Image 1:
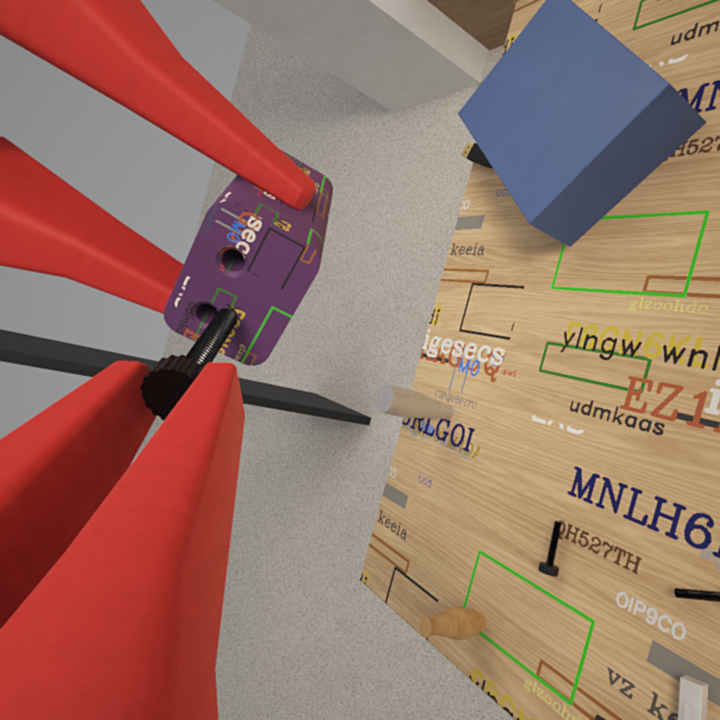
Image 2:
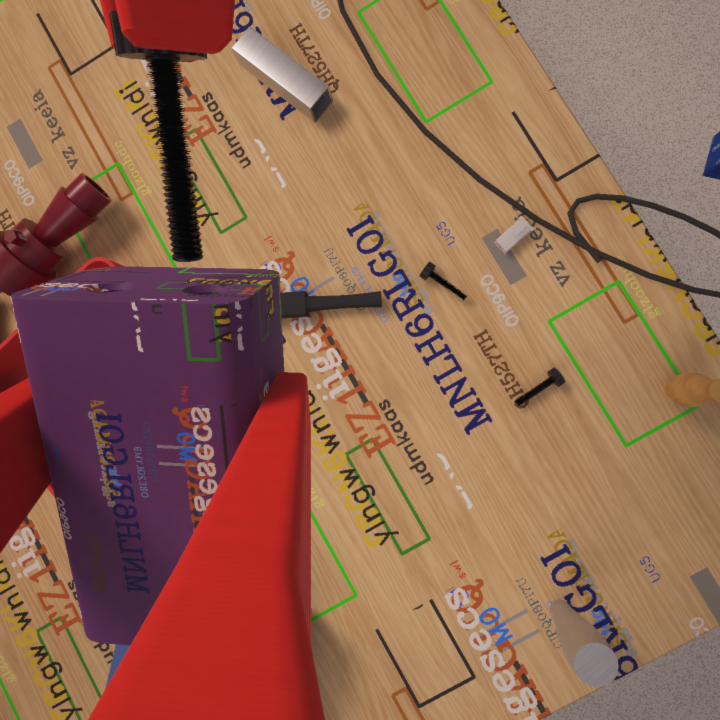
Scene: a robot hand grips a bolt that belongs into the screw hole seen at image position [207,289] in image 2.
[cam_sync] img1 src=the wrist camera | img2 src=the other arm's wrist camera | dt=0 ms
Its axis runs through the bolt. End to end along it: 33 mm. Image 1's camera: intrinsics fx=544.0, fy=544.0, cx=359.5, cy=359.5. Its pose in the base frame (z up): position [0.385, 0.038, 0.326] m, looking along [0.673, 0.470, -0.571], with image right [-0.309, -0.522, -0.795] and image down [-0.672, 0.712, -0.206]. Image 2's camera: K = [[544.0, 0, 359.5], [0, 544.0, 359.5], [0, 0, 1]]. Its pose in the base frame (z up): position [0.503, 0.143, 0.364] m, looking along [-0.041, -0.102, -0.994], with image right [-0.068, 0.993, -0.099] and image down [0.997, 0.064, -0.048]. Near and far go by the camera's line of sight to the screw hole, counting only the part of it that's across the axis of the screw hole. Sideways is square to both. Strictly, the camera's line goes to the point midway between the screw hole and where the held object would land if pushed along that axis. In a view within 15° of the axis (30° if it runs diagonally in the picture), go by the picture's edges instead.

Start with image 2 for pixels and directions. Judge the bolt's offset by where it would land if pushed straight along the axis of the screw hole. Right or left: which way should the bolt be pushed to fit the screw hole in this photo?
It should be pushed to the right.
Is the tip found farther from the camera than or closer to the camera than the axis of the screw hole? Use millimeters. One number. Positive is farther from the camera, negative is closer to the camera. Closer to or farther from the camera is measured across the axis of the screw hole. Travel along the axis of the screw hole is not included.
5.8
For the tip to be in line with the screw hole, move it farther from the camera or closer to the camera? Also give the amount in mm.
Closer, 5.8 mm
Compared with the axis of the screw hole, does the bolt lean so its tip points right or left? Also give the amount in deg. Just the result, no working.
Right, 1 degree
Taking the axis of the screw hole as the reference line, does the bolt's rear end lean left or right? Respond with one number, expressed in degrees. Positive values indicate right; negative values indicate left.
-1
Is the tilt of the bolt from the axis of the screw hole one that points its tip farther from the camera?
Yes
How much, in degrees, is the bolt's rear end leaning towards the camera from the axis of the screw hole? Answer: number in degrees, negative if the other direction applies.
4
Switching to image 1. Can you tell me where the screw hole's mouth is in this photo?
(206, 315)
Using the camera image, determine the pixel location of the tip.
(227, 317)
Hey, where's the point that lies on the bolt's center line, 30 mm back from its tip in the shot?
(179, 387)
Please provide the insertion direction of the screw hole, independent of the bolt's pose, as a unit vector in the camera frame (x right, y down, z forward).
[0.00, -0.52, 0.85]
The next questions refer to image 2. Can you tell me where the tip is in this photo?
(188, 258)
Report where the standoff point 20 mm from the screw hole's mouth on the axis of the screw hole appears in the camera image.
(194, 150)
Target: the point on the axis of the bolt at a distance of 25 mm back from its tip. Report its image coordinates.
(165, 83)
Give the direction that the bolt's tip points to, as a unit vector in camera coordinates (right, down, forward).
[0.00, 0.91, 0.41]
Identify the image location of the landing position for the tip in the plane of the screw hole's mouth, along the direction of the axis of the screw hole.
(190, 282)
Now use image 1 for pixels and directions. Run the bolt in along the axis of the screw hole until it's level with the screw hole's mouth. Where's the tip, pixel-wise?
(230, 309)
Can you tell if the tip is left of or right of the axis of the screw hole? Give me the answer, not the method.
Right
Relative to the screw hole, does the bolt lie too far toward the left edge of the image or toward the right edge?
It lies too far toward the right edge.
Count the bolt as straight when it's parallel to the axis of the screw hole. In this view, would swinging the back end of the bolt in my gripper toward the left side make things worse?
Yes
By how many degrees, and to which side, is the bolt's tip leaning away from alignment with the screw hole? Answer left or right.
5 degrees, right
